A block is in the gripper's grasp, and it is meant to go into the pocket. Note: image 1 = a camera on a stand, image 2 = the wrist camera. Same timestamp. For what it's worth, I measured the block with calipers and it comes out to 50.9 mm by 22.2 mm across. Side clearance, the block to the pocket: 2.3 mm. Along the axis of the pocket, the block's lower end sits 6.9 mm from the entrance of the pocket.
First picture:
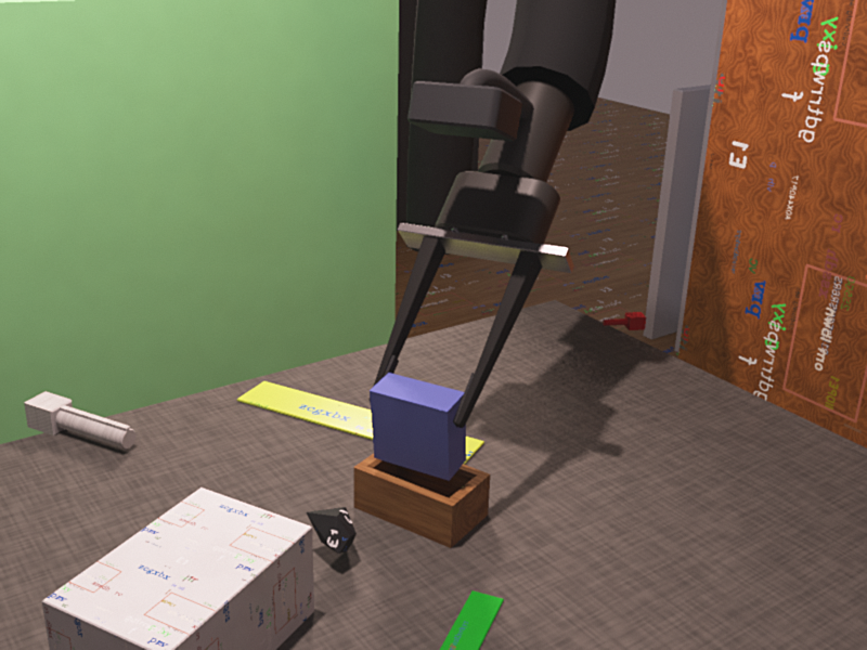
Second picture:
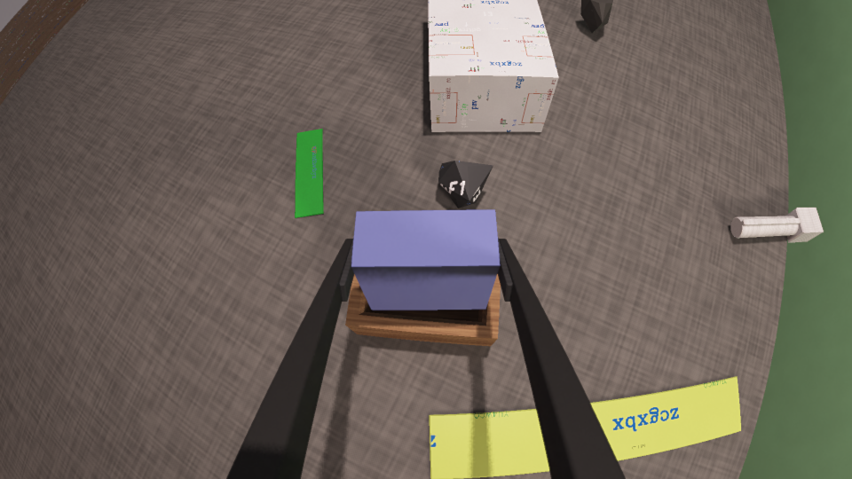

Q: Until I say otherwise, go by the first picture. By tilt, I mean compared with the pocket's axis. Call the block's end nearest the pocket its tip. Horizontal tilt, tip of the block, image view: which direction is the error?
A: Right
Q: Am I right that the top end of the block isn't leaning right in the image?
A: Yes
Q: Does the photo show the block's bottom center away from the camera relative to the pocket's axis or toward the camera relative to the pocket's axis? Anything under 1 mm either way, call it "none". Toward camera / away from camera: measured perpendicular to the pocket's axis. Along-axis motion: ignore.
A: Away
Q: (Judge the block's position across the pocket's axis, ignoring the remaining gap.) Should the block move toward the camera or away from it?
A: toward
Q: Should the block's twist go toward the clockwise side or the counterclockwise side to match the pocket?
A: clockwise
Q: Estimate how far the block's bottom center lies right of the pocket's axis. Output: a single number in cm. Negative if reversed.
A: -0.12
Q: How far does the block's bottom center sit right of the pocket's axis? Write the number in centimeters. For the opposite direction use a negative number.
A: -0.12
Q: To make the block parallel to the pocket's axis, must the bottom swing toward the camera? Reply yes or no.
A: Yes
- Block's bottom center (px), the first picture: [420, 459]
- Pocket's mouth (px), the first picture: [421, 470]
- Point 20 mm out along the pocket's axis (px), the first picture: [422, 441]
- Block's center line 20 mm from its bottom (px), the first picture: [418, 431]
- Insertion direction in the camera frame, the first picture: [-0.03, 0.92, 0.40]
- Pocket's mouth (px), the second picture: [424, 288]
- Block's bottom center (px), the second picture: [428, 286]
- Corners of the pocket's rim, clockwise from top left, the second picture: [370, 257], [485, 266], [482, 321], [363, 310]
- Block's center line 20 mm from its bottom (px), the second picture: [427, 269]
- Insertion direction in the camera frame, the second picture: [0.04, 0.37, 0.93]
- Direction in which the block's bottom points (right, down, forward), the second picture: [0.03, 0.46, 0.89]
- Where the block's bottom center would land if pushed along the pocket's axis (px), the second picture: [429, 290]
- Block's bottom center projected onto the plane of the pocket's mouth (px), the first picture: [419, 469]
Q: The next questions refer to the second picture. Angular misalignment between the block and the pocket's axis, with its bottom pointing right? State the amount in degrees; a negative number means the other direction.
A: -0.5
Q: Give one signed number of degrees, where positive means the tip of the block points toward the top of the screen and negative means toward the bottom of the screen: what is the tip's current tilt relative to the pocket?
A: -6.0
